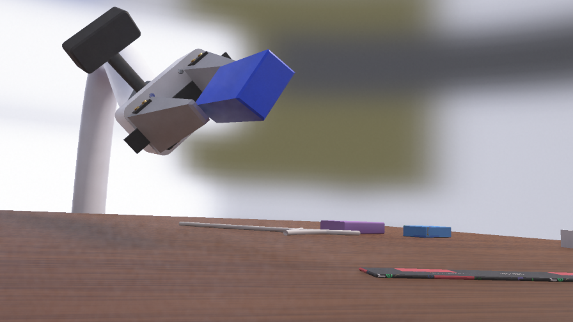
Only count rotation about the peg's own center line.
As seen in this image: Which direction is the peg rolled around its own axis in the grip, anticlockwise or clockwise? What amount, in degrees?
13 degrees anticlockwise
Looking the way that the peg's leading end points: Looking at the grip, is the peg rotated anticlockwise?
No
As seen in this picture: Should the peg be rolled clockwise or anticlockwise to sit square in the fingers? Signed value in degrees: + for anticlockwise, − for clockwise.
-13
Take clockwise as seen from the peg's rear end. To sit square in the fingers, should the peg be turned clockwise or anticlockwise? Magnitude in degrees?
13 degrees anticlockwise
